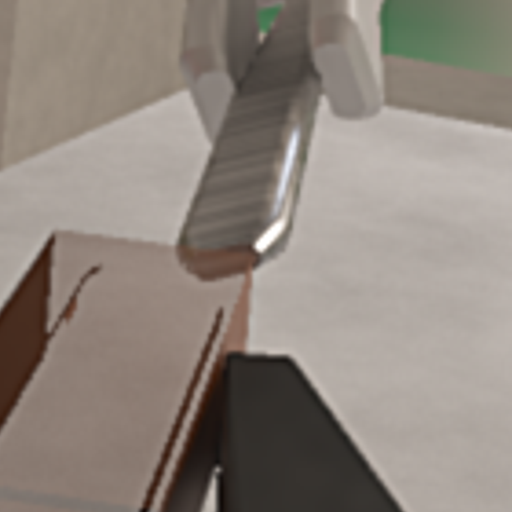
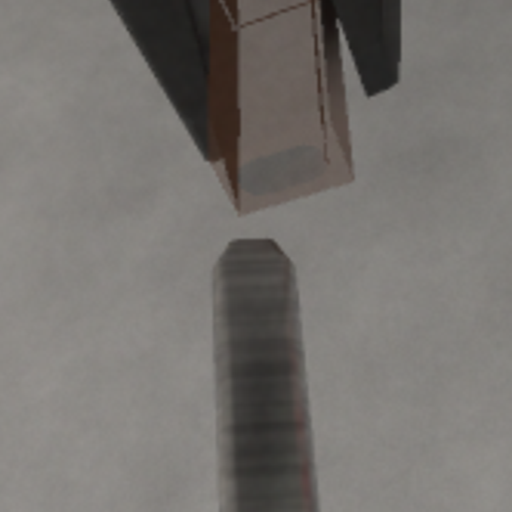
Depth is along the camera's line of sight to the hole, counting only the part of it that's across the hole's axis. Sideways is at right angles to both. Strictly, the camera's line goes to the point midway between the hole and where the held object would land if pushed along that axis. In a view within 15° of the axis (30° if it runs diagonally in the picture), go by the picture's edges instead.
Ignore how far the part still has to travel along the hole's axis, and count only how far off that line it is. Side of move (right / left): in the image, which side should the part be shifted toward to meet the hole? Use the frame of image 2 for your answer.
Right

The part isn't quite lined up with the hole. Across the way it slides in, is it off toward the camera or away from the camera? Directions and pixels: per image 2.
away

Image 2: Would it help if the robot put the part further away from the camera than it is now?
No

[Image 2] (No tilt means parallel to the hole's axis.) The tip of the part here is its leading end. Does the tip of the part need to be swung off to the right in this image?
Yes.

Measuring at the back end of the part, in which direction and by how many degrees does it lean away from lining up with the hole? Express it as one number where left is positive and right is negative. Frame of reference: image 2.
-2°

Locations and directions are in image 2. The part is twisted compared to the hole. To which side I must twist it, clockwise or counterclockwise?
Counterclockwise

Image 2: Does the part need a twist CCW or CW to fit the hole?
It needs a 20° twist CCW.

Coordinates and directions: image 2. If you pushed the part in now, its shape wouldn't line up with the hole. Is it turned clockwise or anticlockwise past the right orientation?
It's turned clockwise past it.
